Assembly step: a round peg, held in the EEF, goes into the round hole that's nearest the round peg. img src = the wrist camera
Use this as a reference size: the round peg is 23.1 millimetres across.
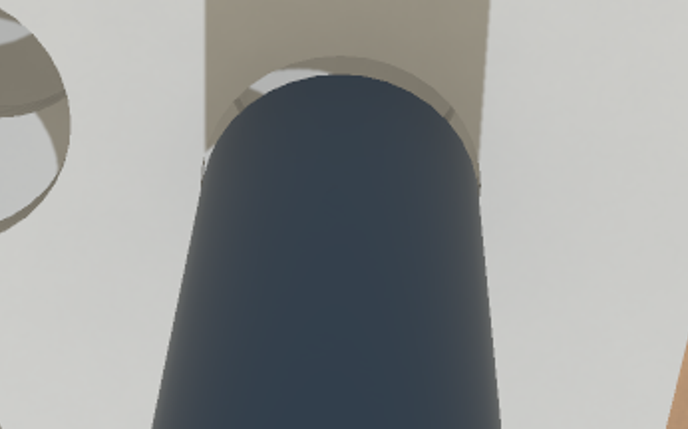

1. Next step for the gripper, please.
It's lined up and straight, so push it straight in.
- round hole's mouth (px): (340, 186)
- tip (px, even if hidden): (340, 192)
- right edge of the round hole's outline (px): (480, 192)
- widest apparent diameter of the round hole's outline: 279 px
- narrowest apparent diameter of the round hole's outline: 253 px
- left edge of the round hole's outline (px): (201, 180)
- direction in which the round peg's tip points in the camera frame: [0.00, -0.27, 0.96]
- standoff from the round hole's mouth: 2 mm
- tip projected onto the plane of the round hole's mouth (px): (341, 183)
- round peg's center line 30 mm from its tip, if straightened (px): (331, 383)
